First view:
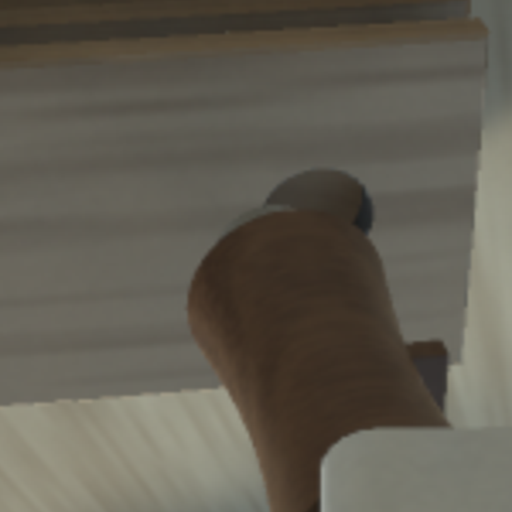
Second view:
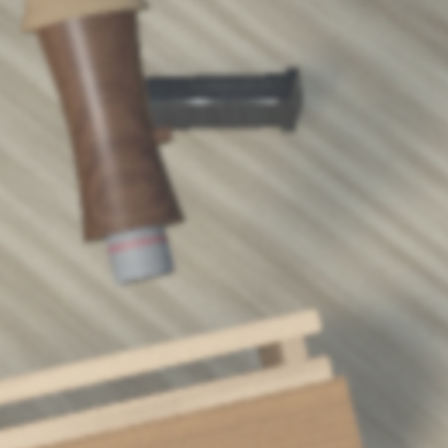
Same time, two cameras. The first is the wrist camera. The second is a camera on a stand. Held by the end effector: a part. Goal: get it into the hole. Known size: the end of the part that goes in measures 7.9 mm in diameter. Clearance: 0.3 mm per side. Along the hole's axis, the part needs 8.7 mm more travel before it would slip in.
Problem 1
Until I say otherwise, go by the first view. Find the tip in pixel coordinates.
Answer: x=267, y=252
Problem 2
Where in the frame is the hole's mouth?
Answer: x=316, y=220
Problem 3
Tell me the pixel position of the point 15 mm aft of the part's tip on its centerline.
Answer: x=318, y=369
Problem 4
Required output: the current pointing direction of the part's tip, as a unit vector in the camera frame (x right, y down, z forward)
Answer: [-0.23, -0.34, 0.91]
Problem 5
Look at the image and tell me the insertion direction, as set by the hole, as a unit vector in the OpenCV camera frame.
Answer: [-0.22, -0.37, 0.90]
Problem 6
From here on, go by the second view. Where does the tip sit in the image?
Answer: x=145, y=278
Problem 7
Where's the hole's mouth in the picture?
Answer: x=205, y=333
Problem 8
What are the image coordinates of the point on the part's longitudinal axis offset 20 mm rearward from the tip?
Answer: x=110, y=128
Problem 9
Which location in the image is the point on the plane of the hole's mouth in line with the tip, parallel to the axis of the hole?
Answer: x=161, y=343
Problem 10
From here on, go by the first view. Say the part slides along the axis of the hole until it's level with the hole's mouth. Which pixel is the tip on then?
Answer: x=244, y=191
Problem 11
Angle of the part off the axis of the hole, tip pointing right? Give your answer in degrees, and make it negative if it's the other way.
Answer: -1
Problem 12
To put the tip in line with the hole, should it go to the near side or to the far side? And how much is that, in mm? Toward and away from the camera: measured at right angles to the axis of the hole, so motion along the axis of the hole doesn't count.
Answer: 4.7 mm to the far side
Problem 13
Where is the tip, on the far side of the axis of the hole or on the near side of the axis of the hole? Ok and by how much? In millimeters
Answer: 4.7 mm to the near side
